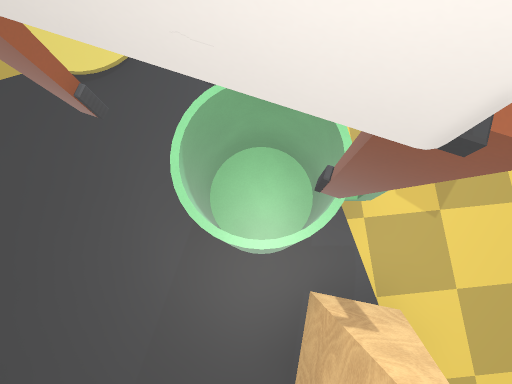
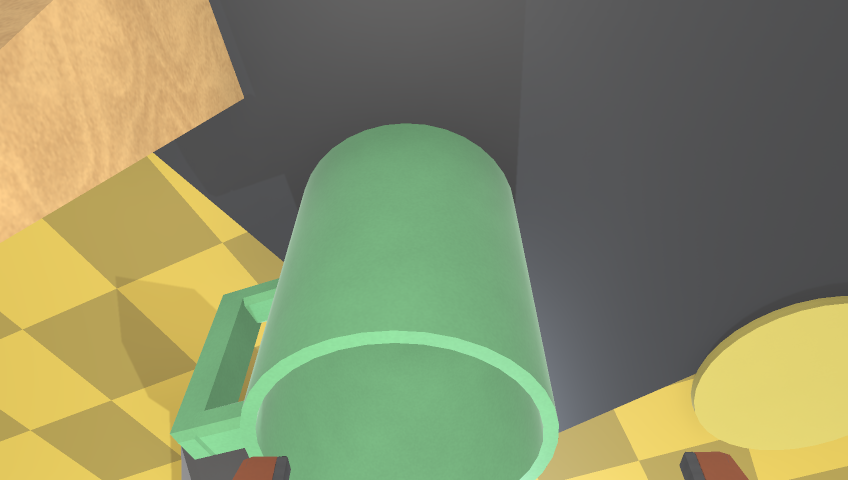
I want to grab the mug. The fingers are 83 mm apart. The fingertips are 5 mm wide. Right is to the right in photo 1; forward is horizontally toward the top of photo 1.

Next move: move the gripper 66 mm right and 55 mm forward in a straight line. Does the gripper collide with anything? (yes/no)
no
